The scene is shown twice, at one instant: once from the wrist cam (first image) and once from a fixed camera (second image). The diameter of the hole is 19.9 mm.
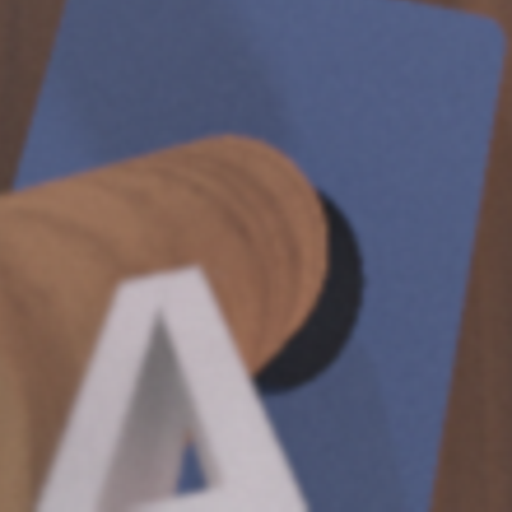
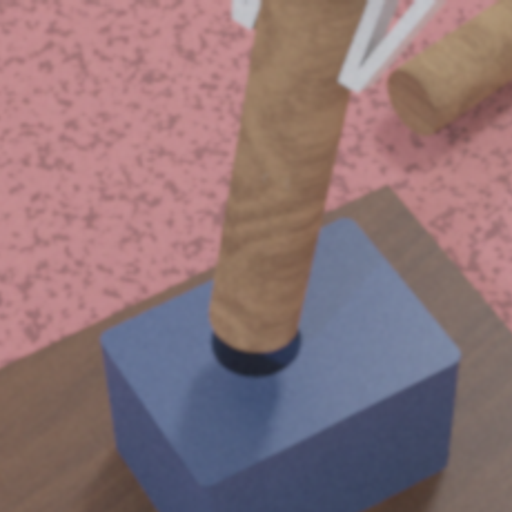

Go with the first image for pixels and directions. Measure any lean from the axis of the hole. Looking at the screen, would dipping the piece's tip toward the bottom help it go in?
Yes

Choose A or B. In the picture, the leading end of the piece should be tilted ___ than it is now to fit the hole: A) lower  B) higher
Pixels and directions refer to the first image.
A

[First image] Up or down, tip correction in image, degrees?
Down 8°

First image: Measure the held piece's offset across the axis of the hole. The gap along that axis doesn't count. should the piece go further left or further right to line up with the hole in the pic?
further right

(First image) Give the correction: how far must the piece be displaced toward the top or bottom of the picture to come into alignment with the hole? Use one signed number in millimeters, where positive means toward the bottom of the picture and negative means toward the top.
+3 mm

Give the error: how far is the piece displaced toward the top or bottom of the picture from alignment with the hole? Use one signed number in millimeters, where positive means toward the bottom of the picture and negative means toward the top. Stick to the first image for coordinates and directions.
-3 mm

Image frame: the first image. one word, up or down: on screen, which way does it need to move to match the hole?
down

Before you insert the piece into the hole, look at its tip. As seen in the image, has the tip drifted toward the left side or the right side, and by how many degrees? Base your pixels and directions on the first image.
The right side, 4 degrees
